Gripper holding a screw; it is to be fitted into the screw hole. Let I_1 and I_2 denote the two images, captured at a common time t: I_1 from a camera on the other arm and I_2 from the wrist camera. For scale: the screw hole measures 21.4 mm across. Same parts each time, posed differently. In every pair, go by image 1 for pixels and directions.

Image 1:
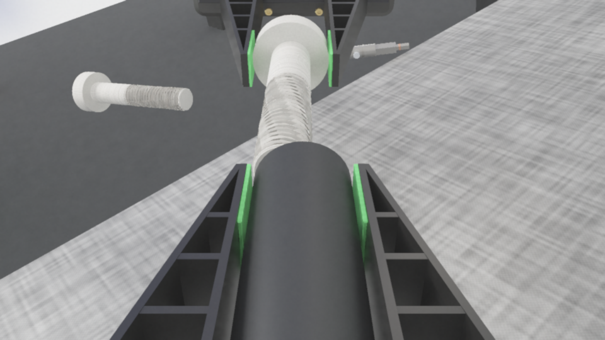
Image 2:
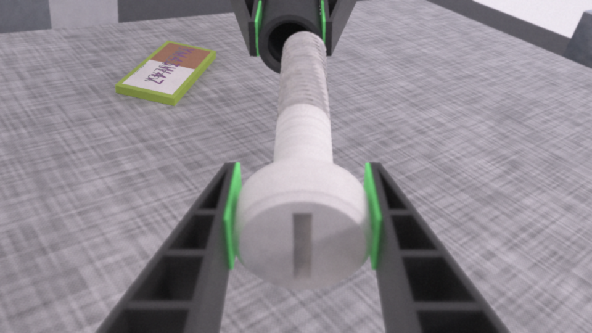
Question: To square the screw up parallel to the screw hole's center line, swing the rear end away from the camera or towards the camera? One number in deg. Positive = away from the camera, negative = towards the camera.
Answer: 0

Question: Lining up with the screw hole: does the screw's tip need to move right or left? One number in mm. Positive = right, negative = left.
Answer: +6.5

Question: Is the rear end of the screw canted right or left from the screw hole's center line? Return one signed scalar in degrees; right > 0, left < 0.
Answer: 0
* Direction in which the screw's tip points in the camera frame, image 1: [-0.01, 0.52, -0.85]
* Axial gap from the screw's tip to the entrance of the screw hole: 6.4 mm

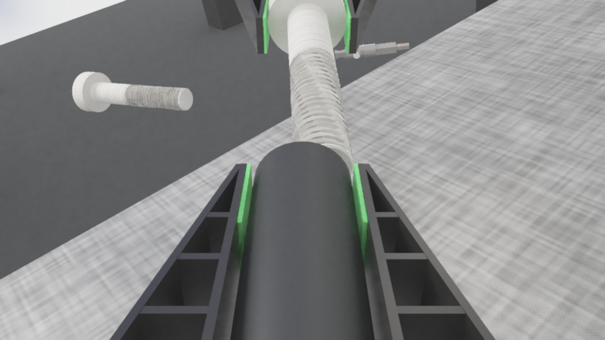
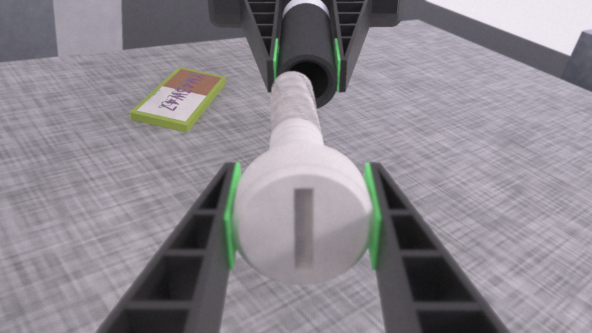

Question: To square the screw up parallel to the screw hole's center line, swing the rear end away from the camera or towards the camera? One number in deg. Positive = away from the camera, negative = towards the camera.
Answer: +10

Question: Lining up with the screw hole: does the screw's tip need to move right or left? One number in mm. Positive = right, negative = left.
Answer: -7.2

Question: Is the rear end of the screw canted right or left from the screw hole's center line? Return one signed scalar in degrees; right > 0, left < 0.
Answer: -2
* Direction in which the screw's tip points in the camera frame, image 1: [0.05, 0.66, -0.75]
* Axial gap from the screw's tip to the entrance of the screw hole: 8.5 mm

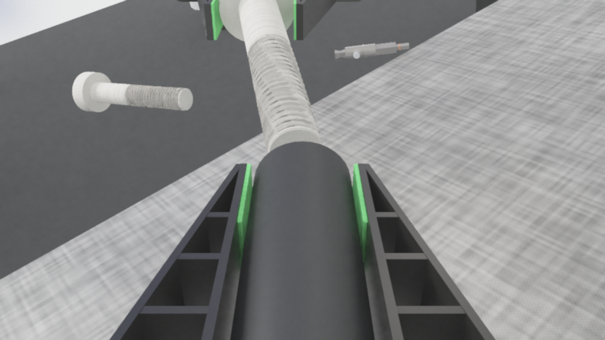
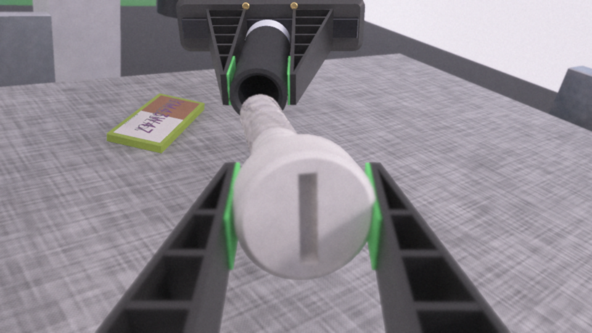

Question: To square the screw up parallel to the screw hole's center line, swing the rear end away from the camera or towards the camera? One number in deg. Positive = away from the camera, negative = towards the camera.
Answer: +12

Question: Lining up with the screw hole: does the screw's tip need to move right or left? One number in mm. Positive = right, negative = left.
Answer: +2.4

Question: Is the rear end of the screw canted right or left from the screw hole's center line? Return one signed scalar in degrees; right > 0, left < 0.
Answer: -11
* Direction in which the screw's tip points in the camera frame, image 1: [0.18, 0.68, -0.71]
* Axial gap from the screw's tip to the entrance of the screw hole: 21.6 mm

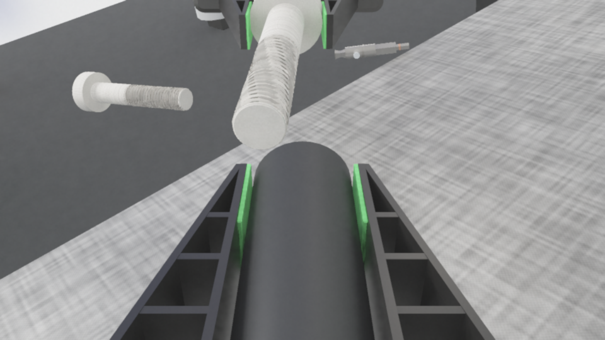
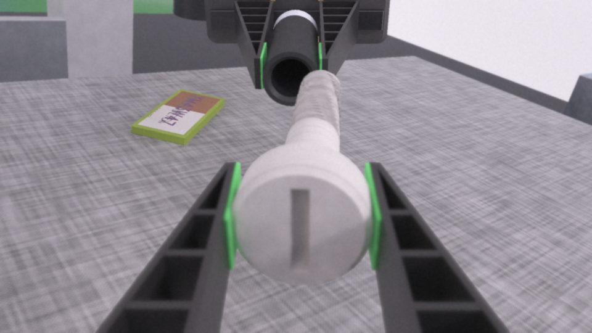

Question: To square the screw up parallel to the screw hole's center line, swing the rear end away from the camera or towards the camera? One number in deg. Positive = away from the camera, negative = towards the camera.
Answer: +4

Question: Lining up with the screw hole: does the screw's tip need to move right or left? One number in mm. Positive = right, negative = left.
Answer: +15.6

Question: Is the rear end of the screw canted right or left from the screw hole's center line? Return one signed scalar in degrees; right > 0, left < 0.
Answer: +3
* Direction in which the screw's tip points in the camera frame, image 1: [-0.06, 0.58, -0.81]
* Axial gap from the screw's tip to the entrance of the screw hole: 27.6 mm
